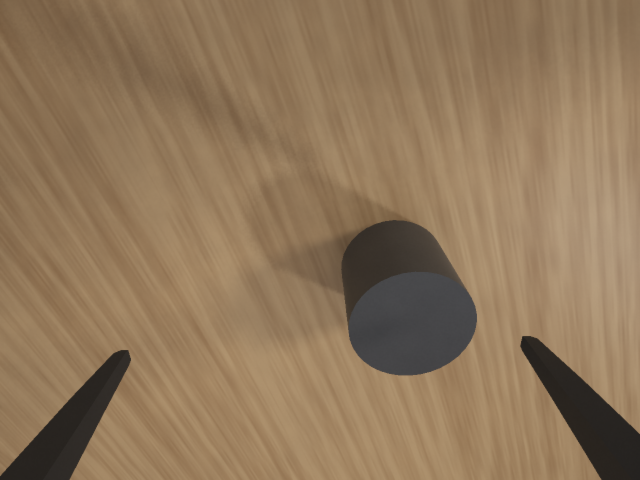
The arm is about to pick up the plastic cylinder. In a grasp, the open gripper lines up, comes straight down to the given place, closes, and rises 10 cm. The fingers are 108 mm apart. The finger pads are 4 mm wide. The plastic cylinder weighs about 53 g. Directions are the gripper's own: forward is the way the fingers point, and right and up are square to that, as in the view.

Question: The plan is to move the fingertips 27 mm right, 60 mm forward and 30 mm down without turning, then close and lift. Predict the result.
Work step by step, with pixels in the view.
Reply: Open fingertips: [262, 312] and [511, 303]
Their height above the table: 4 mm
Way in: clear.
The fingers overlap it by 37 mm from their tips.
They meet a corner or a slope.
That's too steep for friction to hold.
Answer: It slips out as the fingers close.

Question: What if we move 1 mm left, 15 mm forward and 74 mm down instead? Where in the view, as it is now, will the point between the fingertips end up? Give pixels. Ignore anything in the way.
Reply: [328, 472]

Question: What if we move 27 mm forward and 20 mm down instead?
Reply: [324, 341]

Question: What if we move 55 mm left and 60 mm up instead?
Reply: [57, 134]

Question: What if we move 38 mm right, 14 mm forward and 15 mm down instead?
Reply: [442, 352]
